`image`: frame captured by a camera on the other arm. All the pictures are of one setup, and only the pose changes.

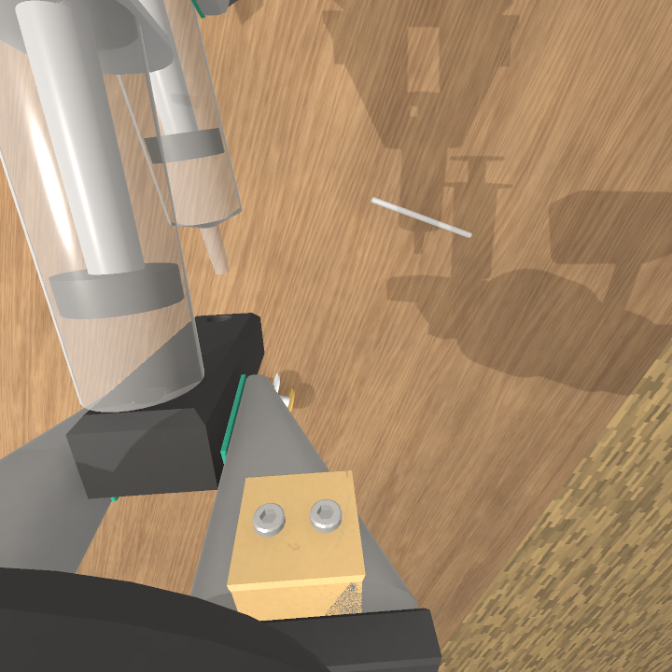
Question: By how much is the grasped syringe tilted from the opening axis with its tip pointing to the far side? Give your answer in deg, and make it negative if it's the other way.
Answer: 11
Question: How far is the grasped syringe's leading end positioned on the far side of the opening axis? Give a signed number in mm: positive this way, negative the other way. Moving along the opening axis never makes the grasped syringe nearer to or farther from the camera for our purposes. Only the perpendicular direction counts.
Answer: -1.5
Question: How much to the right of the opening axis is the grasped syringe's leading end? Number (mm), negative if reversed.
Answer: 3.5
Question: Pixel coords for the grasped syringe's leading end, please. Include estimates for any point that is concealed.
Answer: (222, 271)

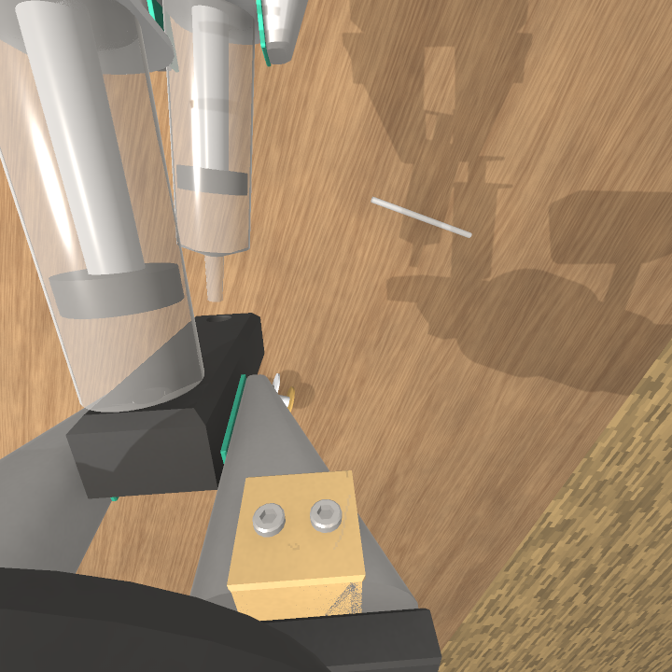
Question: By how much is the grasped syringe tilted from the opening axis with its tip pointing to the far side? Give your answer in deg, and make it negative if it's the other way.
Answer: 7
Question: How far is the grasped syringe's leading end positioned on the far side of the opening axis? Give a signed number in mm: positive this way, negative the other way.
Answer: -1.3
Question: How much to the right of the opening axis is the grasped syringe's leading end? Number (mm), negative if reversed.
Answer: -0.3
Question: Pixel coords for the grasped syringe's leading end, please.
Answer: (215, 299)

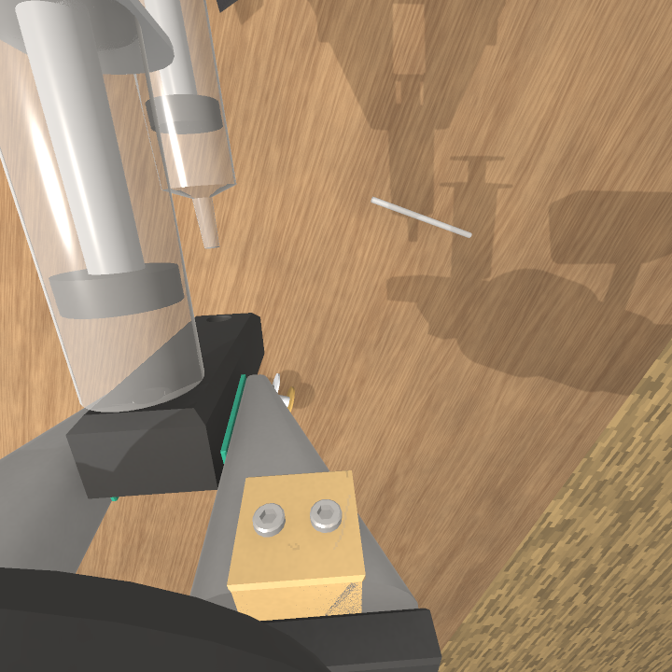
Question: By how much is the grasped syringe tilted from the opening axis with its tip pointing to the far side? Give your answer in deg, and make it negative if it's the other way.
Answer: 2
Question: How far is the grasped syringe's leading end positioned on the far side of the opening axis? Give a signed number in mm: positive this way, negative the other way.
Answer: 0.2
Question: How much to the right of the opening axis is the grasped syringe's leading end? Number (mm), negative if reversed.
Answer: 1.4
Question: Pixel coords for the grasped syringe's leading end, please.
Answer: (212, 247)

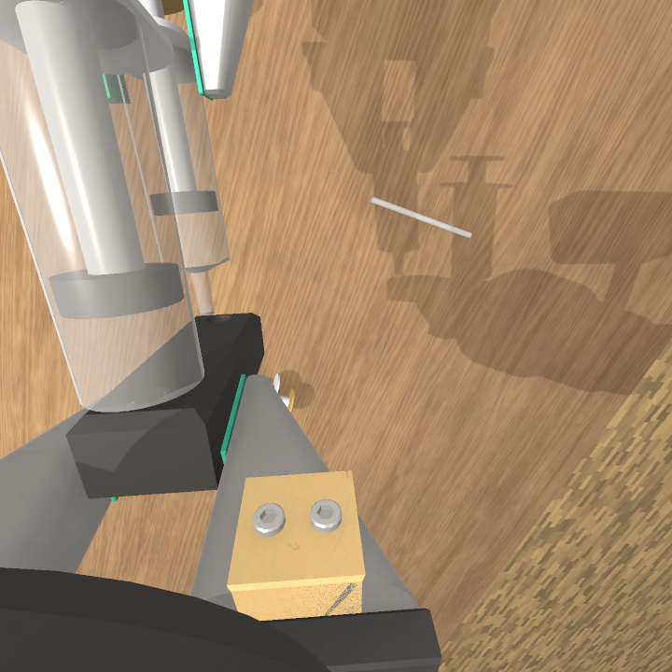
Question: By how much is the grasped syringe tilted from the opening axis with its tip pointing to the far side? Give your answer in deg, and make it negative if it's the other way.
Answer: 0
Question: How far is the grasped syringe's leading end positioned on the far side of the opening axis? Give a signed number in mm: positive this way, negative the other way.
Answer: 6.3
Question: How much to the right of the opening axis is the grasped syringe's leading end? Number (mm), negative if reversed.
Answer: -3.5
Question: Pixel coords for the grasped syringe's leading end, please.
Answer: (207, 313)
